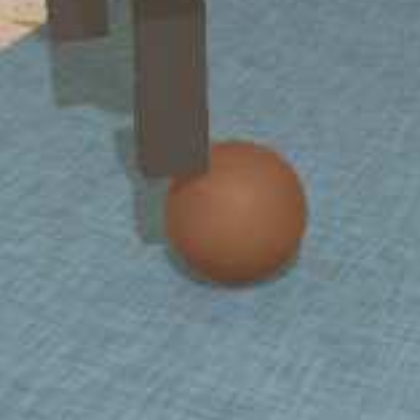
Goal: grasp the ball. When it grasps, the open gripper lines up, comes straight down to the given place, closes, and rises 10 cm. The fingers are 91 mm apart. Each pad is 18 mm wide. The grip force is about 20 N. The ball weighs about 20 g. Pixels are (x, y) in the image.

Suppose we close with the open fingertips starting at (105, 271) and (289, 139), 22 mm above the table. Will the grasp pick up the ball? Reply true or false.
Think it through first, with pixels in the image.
Way in: clear.
The fingers overlap it by 18 mm from their tips.
Width at the pads: 39 mm
Once gripped, the pads press on it about 10° from head-on.
Weight: about 20 g
Center of mass: (236, 212), 9 mm horizontally from the middle of where it's gripped
The pads can hold that.
Answer: true
